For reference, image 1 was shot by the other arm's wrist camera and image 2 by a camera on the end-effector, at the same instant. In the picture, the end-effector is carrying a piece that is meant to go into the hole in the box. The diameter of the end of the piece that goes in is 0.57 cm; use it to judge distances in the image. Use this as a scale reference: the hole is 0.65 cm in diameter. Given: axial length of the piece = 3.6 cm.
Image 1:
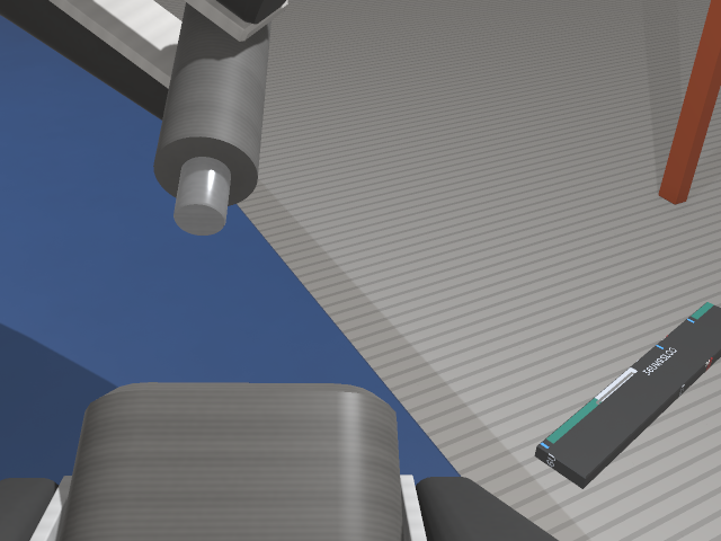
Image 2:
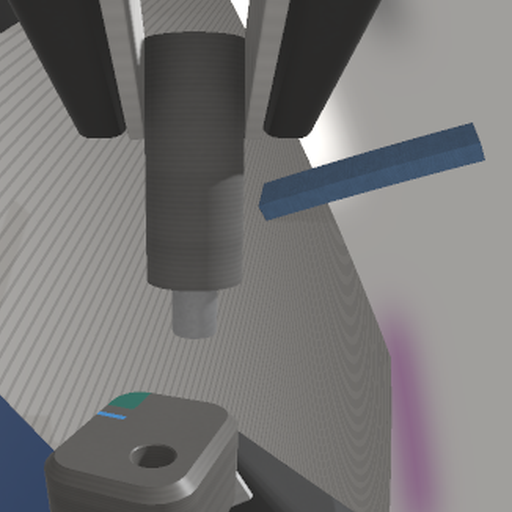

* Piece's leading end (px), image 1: [199, 220]
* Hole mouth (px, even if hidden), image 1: [189, 411]
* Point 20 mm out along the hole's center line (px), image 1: [207, 255]
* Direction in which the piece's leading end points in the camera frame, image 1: [0.02, 0.81, -0.59]
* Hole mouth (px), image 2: [153, 455]
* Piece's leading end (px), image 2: [194, 331]
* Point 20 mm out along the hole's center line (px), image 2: [148, 324]
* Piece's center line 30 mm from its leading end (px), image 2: [194, 92]
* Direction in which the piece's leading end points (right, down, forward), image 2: [0.00, 0.94, 0.33]
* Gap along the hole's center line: 20 mm
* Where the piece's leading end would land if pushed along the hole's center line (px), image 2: [194, 464]
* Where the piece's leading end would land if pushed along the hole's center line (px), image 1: [179, 381]
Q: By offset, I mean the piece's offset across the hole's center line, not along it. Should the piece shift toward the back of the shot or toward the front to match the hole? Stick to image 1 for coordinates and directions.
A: Toward the back
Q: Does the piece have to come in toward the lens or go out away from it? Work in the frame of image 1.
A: out
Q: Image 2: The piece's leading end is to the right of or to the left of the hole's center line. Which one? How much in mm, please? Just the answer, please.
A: Right, 6 mm
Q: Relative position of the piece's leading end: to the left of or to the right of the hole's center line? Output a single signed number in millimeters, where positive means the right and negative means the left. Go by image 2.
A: 6
